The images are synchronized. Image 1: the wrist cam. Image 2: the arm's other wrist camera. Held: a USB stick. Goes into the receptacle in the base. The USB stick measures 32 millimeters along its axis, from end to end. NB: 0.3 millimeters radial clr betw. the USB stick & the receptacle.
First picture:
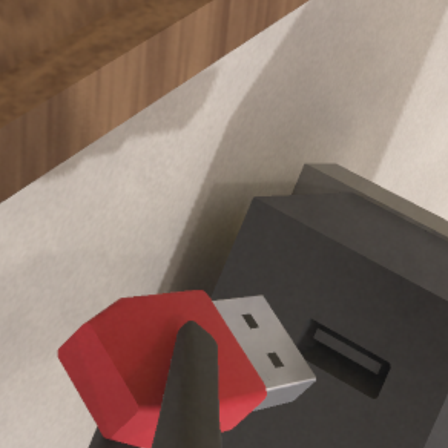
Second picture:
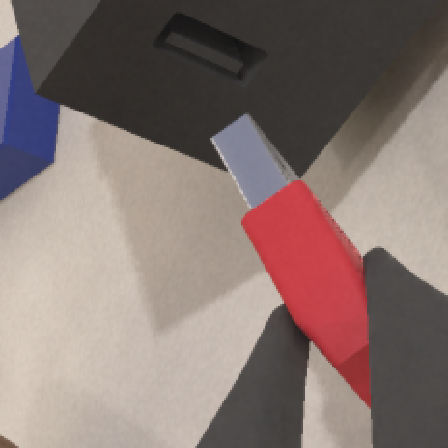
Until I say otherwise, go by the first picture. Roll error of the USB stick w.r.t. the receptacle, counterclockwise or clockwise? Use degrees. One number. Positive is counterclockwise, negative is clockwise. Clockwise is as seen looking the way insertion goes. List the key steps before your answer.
Across its tip, its midline runs from (250, 305) to (305, 390)
Matched to the receptacle, that would run from (238, 322) to (317, 373)
So it's rolled about 25° clockwise
So: -25
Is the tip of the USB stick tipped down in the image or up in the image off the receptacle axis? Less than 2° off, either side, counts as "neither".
down
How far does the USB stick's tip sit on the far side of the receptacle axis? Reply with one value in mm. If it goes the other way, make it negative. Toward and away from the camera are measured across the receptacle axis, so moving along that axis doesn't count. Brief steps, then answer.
The first picture: tip at (277, 347), receptacle at (341, 358)
The second picture: tip at (255, 158), receptacle at (211, 50)
Let g be the gap along the axis, d the offset away from the first picture's camera, and s the offset downward in the first picture
s ≈ -3.3 mm
In the first picture it looks 6.7 mm out along the axis: 0.42 g + 0.91 d + 0.02 s = 6.7
In the second picture it looks 11.7 mm out along the axis: 0.6 g + 0.14 d - 0.79 s = 11.7
Solving: g = 15.0 mm, d = 0.5 mm
So: 0.5
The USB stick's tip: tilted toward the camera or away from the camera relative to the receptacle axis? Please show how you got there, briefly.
If it were straight, the USB stick would be seen about 27° from end-on
It's seen about 33° from end-on
Its tail end leans 33 - 27 = 6° away from the camera, so its tip points toward the camera
So: toward
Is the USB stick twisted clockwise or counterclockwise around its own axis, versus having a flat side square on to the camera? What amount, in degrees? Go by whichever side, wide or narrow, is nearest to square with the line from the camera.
28° counterclockwise
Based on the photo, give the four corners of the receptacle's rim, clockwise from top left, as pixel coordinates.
(308, 316), (392, 364), (376, 401), (292, 352)
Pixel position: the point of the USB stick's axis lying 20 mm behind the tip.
(171, 366)
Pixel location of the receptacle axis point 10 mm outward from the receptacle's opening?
(307, 369)
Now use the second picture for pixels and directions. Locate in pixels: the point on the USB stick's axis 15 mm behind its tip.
(311, 255)
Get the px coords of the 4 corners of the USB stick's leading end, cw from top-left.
(209, 137), (246, 111), (298, 178), (263, 202)
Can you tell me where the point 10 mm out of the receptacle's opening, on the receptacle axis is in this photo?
(233, 105)
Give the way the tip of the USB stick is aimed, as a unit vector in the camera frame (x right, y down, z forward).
[-0.39, -0.55, 0.73]
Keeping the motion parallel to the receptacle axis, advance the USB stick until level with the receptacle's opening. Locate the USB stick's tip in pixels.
(220, 74)
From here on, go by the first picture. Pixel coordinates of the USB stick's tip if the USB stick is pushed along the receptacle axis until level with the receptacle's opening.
(330, 333)
